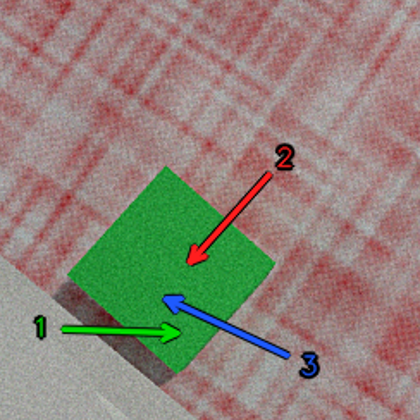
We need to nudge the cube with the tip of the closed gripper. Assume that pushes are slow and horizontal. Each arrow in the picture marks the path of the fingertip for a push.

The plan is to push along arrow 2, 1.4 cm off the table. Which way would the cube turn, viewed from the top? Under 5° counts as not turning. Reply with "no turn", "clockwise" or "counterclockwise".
no turn
